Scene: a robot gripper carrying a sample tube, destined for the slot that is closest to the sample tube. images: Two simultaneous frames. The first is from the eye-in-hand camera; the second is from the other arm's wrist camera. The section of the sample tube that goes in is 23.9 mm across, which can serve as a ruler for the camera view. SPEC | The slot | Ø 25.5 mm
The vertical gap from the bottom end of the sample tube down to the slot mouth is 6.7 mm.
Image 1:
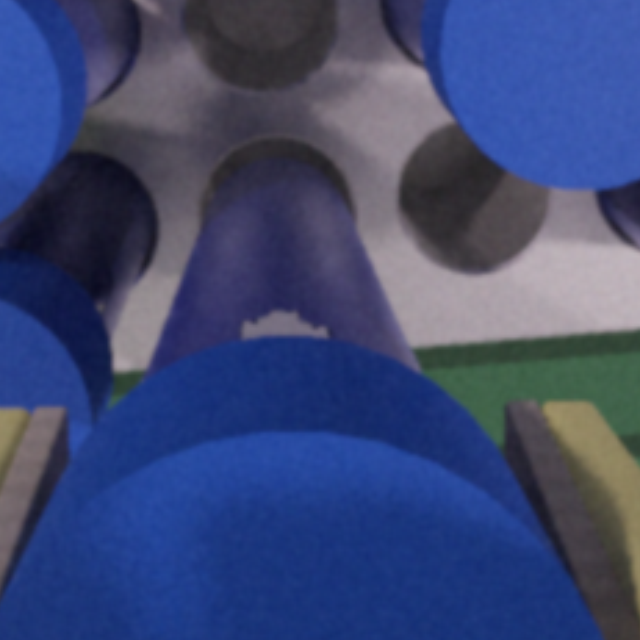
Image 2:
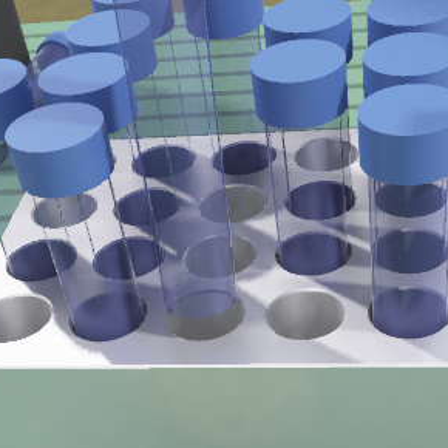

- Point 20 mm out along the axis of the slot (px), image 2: (195, 265)
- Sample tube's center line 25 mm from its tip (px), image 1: (278, 264)
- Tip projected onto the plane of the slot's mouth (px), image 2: (204, 316)
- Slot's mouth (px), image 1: (277, 212)
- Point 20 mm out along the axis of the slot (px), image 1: (277, 250)
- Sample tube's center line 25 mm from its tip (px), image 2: (191, 230)
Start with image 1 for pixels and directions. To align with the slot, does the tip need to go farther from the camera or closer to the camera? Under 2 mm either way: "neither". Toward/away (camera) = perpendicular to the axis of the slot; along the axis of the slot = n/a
neither
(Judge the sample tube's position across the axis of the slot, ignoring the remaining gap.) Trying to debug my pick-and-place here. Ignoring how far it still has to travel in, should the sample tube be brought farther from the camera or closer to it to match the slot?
Closer
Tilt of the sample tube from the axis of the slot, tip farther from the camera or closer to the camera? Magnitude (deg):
6° farther
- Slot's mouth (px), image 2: (205, 314)
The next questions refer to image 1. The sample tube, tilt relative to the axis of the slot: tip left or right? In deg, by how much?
0°
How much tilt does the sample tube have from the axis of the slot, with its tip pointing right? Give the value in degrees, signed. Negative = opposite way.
0
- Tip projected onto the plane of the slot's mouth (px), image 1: (277, 219)
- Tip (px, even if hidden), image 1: (277, 231)
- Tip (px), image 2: (201, 300)
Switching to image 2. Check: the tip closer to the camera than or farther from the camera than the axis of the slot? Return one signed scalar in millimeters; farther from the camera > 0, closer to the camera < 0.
-1
